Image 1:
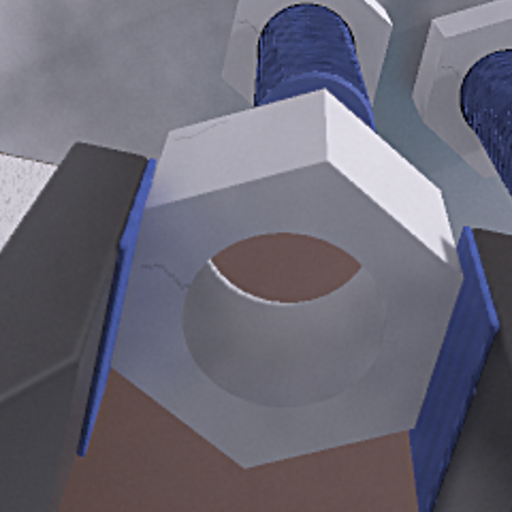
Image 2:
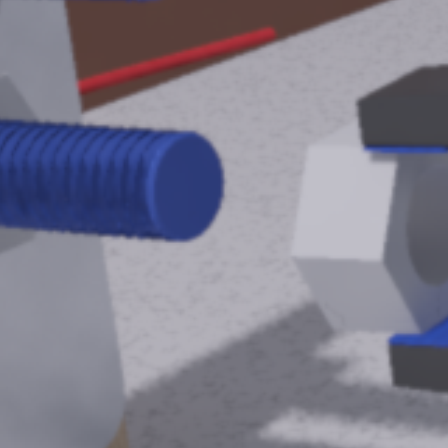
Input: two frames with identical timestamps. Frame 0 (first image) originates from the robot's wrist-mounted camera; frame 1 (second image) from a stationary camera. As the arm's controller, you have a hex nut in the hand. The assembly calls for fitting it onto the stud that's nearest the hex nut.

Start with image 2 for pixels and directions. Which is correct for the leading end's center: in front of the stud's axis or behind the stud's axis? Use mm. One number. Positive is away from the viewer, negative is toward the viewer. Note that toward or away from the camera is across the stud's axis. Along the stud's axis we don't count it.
1.8
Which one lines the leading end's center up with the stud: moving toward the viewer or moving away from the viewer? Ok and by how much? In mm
toward, 1.8 mm
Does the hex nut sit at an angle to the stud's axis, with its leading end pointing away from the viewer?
no
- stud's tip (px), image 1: (313, 133)
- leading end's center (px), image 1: (287, 228)
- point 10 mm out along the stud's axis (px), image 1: (315, 158)
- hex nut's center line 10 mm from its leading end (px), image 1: (285, 280)
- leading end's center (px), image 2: (348, 221)
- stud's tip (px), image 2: (189, 187)
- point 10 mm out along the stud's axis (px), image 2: (235, 190)
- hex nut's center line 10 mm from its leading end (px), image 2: (400, 223)
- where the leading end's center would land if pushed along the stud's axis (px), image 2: (194, 209)
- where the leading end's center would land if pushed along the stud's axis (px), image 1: (287, 130)
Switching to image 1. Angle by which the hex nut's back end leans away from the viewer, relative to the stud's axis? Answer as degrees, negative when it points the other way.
6
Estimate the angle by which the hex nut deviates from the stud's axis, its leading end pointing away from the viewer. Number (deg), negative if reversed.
-6
